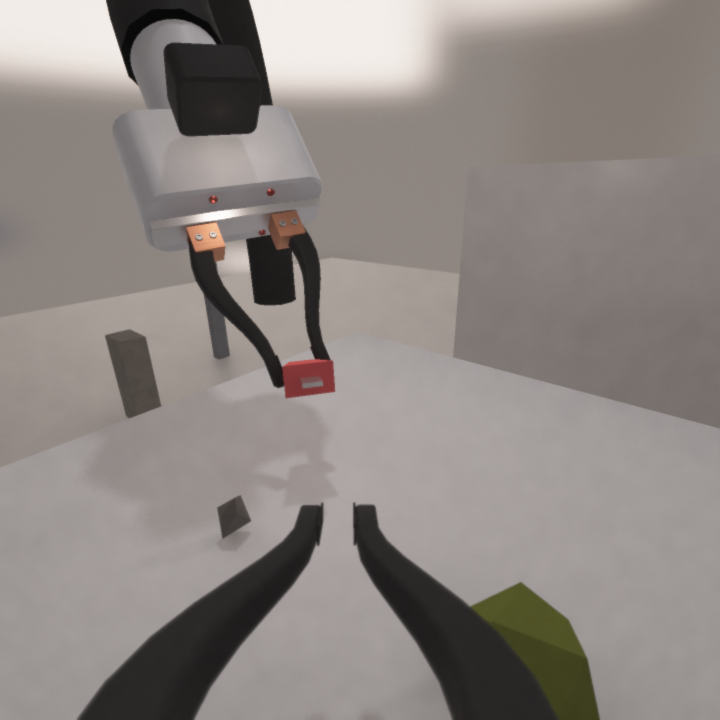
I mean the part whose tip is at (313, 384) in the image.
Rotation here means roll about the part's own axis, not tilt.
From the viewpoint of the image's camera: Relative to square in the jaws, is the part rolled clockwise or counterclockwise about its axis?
Clockwise

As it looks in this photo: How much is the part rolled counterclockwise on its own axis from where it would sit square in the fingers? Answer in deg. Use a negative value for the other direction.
-9
